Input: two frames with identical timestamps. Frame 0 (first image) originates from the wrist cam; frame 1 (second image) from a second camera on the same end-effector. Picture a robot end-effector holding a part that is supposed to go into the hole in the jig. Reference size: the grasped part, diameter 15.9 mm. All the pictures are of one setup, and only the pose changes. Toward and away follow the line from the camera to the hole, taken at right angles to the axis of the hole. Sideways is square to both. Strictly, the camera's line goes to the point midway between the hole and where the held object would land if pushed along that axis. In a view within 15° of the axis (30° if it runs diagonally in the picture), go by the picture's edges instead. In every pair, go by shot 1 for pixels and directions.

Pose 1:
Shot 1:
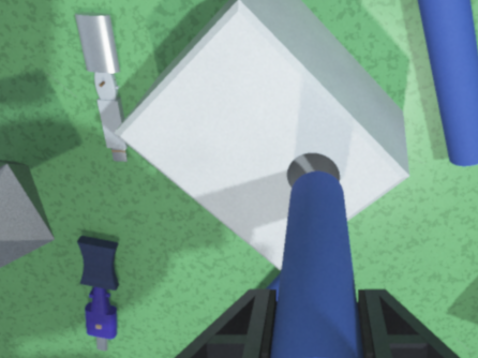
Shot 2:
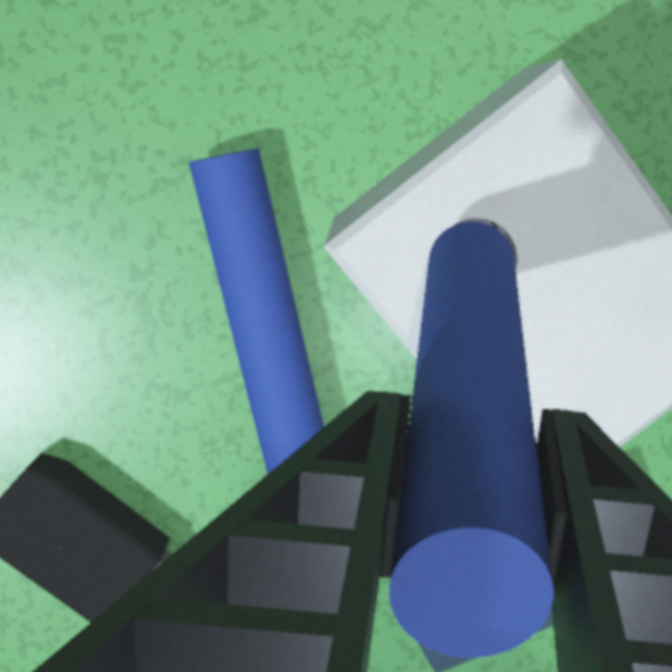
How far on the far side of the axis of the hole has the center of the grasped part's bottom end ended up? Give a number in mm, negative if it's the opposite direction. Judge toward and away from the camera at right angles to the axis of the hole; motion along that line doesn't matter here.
1
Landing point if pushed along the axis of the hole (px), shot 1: (319, 179)

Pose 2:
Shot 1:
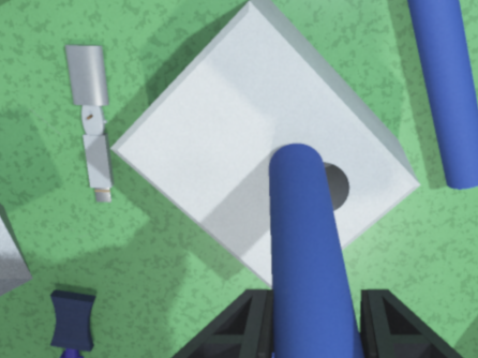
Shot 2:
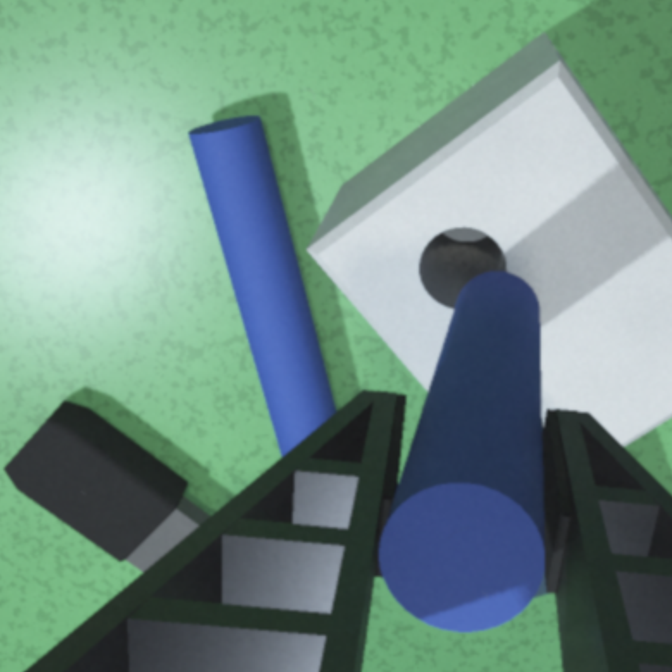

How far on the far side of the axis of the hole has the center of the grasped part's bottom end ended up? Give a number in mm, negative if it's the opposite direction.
-7
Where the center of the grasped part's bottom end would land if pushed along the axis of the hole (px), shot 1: (296, 166)

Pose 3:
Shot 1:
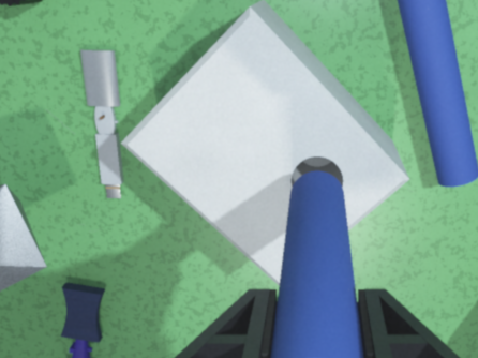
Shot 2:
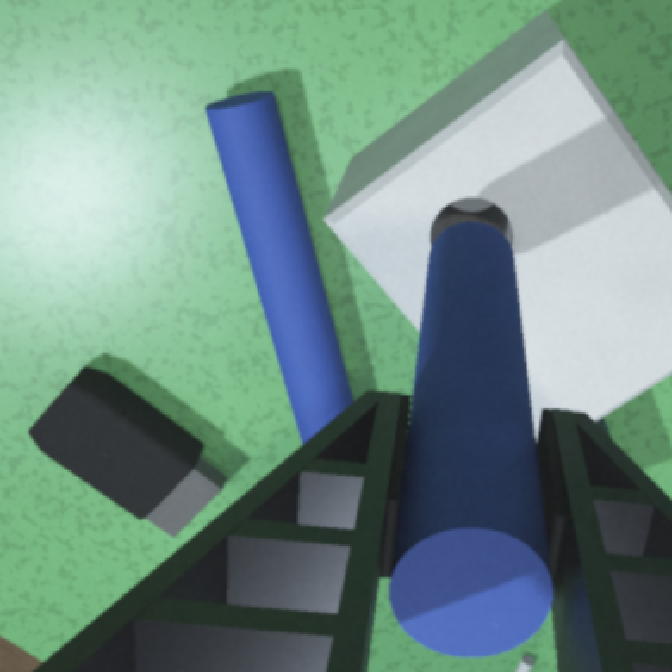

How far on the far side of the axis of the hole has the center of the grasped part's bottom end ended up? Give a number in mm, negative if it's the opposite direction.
0
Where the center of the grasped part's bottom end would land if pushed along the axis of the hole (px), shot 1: (317, 181)

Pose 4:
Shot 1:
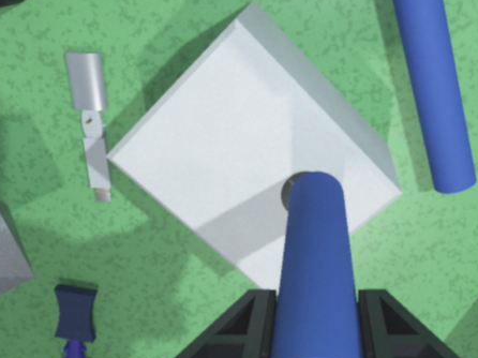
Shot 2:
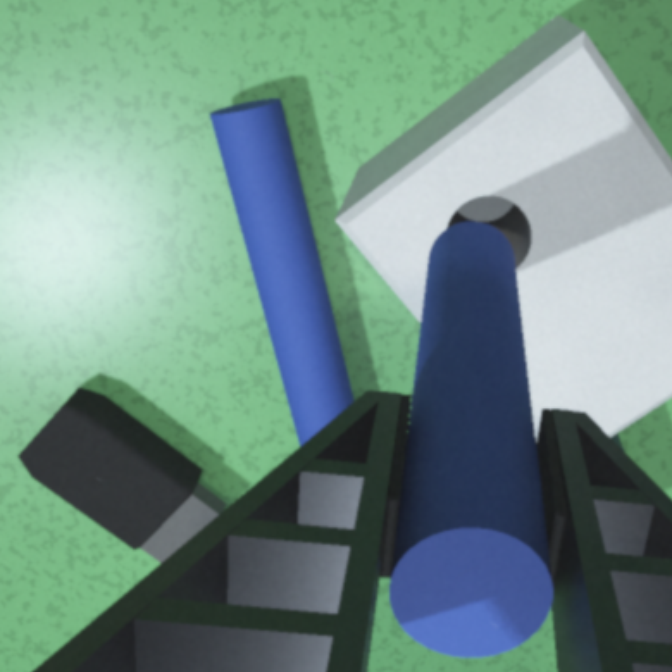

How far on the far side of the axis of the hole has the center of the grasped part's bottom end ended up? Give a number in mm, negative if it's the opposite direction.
-3
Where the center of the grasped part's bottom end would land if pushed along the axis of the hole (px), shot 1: (317, 187)

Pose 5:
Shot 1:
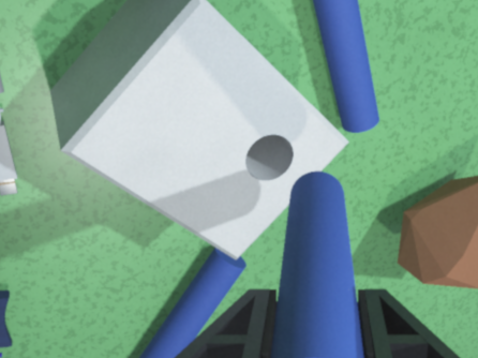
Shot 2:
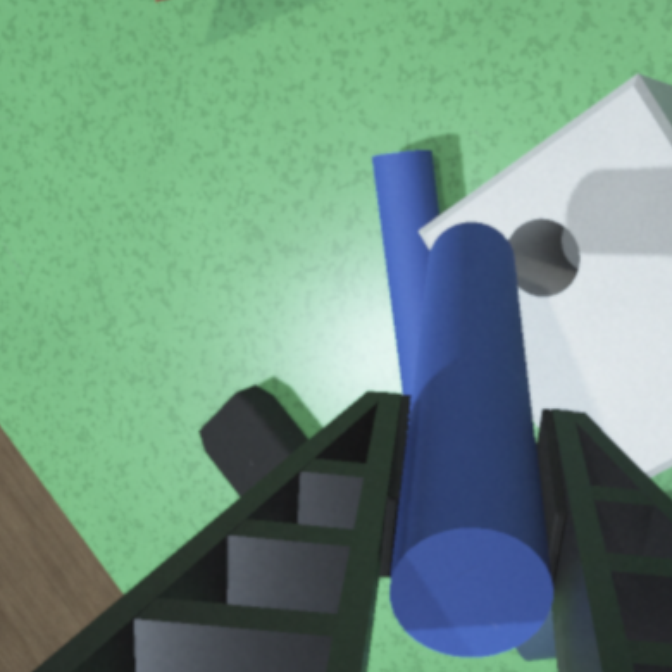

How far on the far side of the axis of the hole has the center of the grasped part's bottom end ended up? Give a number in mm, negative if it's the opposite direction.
4
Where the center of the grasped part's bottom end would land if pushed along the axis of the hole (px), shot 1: (285, 157)

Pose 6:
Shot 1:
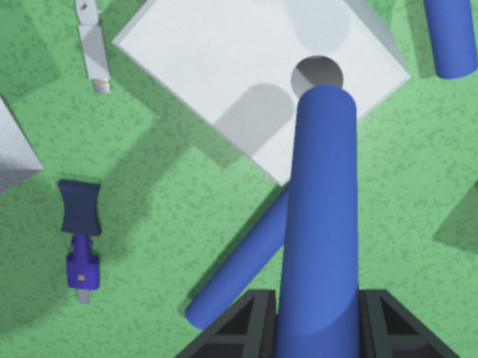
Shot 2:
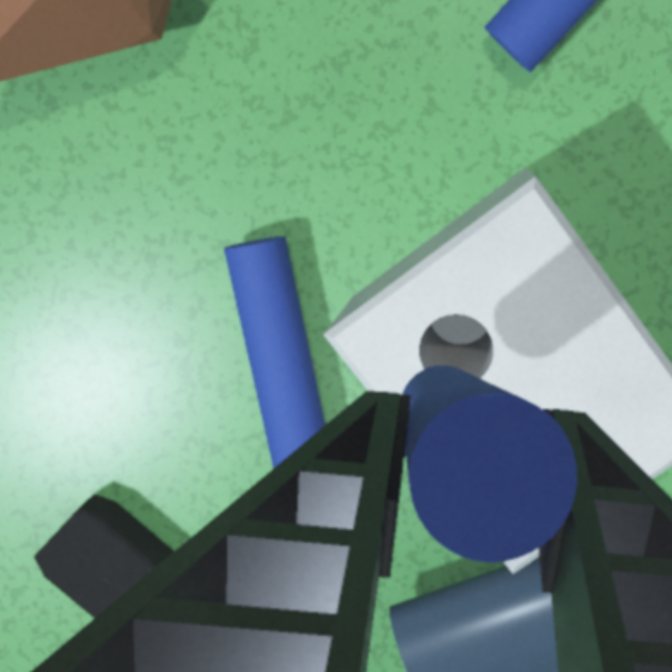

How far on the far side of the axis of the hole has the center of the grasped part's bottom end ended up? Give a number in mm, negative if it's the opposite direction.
-4
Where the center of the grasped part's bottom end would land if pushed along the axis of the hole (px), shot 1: (321, 68)
